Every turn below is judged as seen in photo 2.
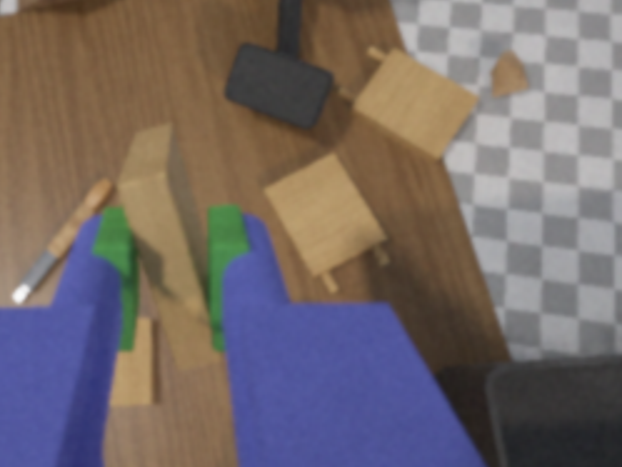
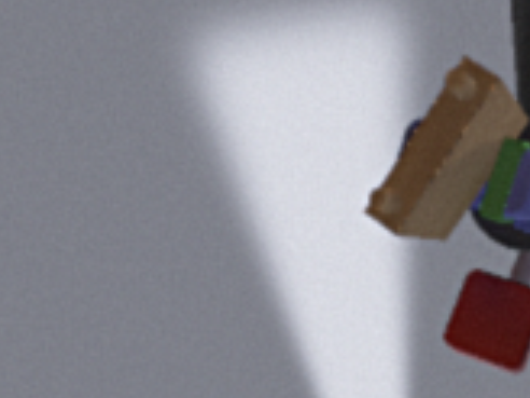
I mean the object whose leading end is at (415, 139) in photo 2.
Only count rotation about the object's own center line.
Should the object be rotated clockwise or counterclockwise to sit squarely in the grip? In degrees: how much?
15° counterclockwise

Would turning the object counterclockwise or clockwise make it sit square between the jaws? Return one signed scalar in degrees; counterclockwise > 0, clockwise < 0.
15
